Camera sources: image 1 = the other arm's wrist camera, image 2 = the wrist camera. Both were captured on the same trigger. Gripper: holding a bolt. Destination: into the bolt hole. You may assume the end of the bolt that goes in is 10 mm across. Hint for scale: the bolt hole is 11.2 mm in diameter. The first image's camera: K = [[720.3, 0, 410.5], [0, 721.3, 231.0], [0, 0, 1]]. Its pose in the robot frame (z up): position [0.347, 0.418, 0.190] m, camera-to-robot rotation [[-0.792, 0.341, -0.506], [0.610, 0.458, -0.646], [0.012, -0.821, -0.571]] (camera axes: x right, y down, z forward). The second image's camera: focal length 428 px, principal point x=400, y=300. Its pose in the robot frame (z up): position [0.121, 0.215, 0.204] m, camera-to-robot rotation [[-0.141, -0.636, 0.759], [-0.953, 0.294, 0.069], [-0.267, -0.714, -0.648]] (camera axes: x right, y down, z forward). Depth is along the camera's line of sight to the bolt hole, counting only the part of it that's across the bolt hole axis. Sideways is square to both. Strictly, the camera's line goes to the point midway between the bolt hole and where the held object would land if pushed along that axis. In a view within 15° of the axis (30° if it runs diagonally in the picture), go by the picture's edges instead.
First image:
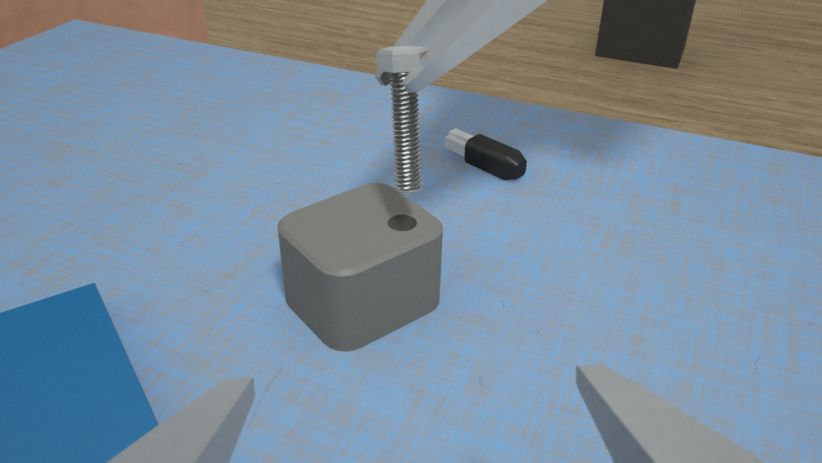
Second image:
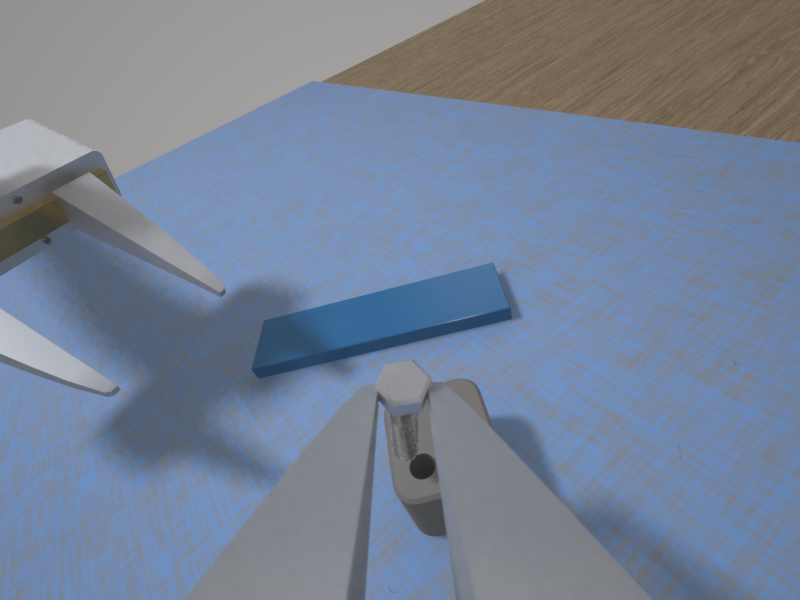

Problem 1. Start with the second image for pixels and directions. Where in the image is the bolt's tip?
x=405, y=450
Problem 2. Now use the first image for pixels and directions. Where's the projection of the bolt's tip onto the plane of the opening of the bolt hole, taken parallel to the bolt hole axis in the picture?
x=407, y=226
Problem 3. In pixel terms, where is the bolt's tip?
x=408, y=189
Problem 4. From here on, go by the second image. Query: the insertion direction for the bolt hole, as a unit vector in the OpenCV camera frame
[0.27, 0.71, 0.65]
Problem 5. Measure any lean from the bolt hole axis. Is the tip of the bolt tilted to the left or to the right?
The tip is tilted to the left.
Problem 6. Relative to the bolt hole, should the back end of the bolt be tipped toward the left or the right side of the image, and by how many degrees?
Toward the left side, 11 degrees
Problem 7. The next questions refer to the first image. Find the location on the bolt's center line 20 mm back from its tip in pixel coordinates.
x=406, y=134
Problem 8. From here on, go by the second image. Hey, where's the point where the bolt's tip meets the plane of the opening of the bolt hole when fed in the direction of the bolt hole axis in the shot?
x=415, y=469
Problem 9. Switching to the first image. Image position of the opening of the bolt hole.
x=402, y=222
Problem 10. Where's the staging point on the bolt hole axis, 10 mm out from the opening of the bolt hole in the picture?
x=402, y=200
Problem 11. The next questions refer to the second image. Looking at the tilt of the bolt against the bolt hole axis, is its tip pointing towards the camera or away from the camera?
away
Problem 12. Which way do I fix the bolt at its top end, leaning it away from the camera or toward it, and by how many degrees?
Away from the camera, 10°
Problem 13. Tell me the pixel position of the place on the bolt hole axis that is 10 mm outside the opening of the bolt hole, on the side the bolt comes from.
x=416, y=454
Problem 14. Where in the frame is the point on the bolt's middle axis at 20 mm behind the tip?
x=404, y=426
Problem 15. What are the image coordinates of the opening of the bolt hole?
x=422, y=466
